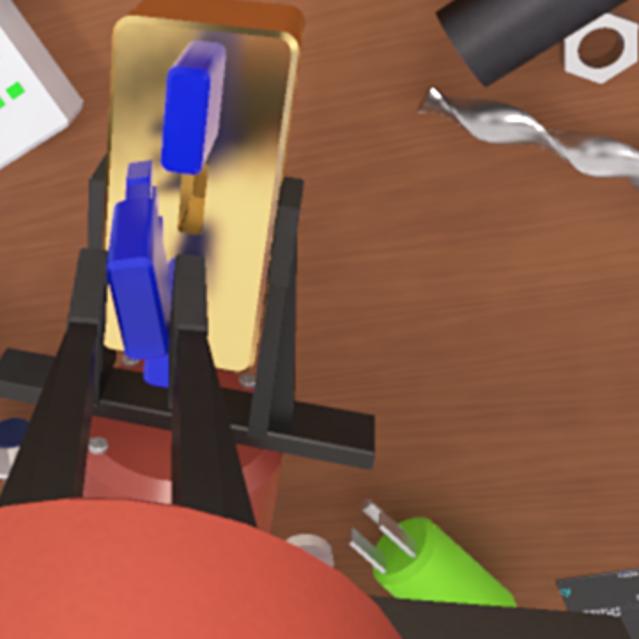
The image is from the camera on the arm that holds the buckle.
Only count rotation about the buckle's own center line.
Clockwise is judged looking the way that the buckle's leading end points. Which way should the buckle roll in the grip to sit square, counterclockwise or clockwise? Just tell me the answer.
Clockwise
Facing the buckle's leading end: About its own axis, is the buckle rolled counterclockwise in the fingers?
No
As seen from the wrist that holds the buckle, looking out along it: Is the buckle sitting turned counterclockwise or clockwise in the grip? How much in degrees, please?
Counterclockwise, 13°
